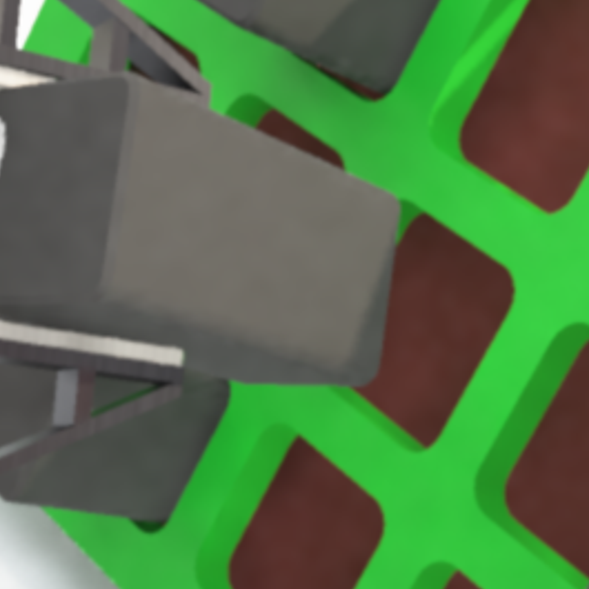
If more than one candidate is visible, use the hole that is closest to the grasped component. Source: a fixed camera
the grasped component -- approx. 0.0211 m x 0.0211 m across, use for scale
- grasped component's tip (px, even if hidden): (317, 291)
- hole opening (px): (407, 324)
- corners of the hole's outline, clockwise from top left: (390, 187), (527, 280), (424, 465), (297, 363)
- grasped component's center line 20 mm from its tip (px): (188, 243)
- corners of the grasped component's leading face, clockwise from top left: (262, 207), (400, 198), (376, 381), (238, 379)
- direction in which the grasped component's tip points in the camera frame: [0.58, 0.14, 0.80]
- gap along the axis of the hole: 17.9 mm
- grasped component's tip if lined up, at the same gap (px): (305, 293)

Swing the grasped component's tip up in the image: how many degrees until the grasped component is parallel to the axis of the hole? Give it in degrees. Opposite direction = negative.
+2

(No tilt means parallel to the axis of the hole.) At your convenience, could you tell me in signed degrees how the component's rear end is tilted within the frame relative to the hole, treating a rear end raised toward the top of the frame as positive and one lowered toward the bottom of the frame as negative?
+2°

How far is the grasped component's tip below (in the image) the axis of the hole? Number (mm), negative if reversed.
-0.6

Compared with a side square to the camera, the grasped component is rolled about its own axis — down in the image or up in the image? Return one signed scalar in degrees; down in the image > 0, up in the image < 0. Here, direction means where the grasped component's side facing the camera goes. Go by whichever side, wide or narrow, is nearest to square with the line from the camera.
-16

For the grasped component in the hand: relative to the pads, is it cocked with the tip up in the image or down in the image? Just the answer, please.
down

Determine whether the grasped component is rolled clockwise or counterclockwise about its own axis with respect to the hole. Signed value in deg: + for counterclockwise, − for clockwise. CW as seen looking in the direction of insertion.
+29

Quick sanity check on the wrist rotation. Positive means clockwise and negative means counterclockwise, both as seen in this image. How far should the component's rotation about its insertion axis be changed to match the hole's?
29°

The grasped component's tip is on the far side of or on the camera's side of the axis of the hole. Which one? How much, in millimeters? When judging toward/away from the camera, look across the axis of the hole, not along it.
1.6 mm to the camera's side
